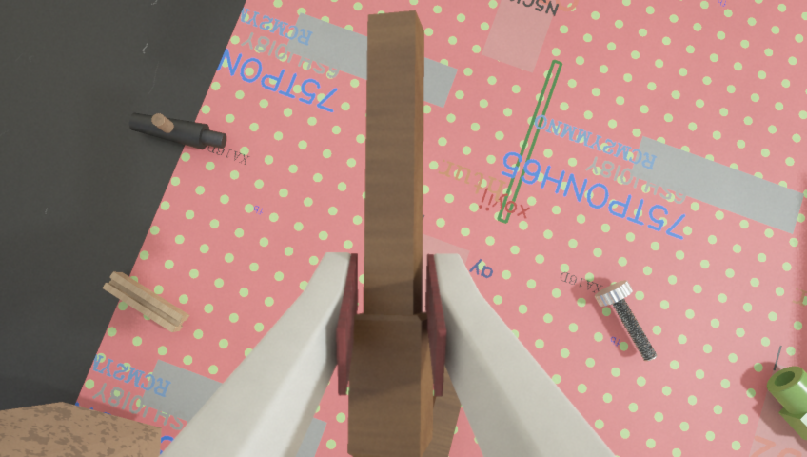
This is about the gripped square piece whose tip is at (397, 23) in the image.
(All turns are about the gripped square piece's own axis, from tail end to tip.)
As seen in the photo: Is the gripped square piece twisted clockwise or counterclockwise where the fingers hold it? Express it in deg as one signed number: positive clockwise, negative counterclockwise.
-14
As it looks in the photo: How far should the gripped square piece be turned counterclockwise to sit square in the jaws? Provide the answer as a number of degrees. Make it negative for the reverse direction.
-14
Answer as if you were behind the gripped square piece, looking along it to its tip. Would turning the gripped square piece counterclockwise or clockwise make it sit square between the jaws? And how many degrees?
14° clockwise
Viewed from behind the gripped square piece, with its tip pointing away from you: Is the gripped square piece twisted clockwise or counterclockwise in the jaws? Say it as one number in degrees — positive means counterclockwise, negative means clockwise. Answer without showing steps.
14
